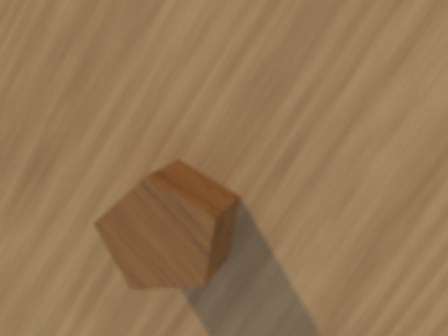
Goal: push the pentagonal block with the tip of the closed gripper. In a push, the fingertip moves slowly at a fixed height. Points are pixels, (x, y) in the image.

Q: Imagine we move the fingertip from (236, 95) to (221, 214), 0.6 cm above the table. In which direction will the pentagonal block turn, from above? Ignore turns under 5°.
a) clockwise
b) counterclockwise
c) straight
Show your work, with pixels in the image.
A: In the image, it goes mostly down.
The center of mass is at (174, 227). Projected to the push's height, it's at (183, 220).
The push's line passes right of the center of mass.
Pushing down, right of the center of mass, turns it clockwise.
Answer: a
